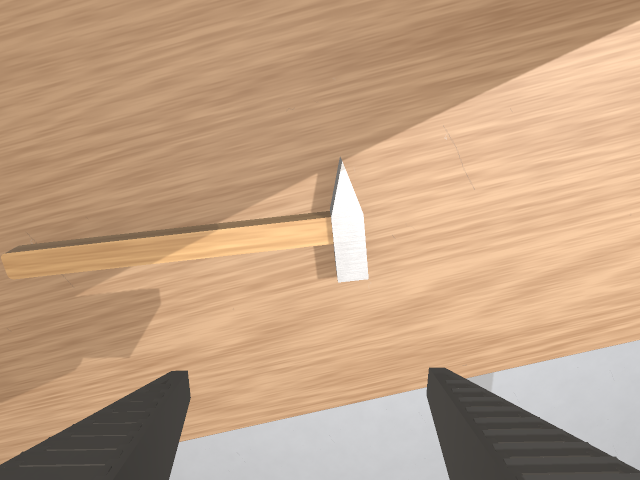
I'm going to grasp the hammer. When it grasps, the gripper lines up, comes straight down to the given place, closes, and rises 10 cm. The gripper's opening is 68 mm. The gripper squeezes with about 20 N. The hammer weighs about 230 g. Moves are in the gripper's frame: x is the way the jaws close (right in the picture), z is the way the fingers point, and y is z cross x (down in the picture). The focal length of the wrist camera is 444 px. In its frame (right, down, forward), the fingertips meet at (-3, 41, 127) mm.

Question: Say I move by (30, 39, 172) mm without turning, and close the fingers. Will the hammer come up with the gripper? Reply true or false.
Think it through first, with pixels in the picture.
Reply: Open fingertips: (302, 271) and (401, 270)
Their height above the table: 6 mm
Way in: clear.
The fingers overlap it by 14 mm from their tips.
Width at the pads: 20 mm
Once gripped, the pads press on it head-on.
Weight: about 230 g
Center of mass: (320, 232), 35 mm horizontally from the middle of where it's gripped
The pads can hold that.
Answer: true

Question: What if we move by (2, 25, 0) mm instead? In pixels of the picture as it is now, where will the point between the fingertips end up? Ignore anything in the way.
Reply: (315, 450)

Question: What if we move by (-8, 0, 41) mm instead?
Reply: (288, 314)

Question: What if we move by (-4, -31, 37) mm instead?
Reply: (297, 237)

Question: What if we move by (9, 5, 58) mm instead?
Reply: (330, 305)
